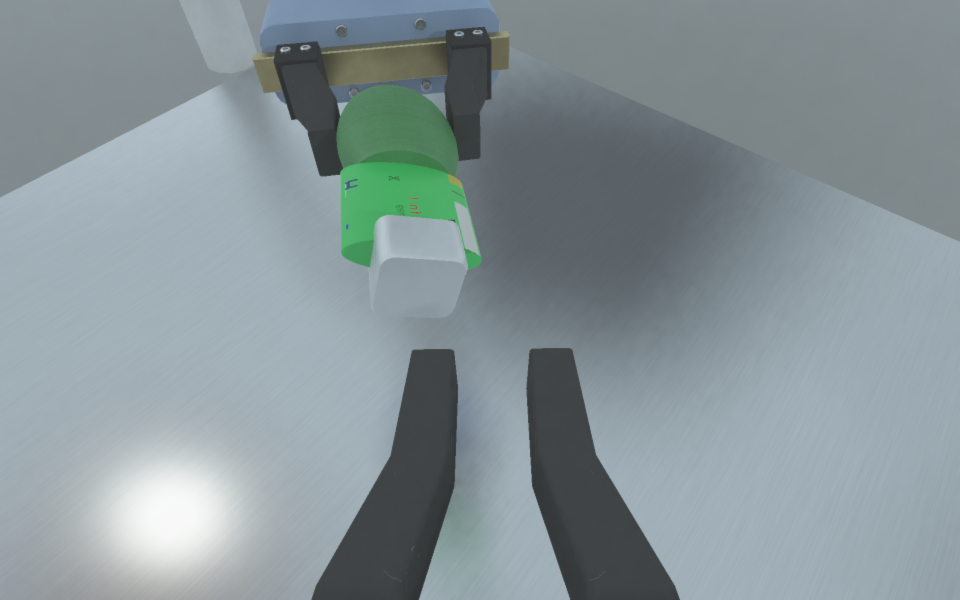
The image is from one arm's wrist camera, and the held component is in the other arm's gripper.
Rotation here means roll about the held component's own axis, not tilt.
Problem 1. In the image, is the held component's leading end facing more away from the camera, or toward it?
Toward
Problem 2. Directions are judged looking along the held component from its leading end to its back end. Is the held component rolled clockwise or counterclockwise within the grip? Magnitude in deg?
Clockwise, 16°
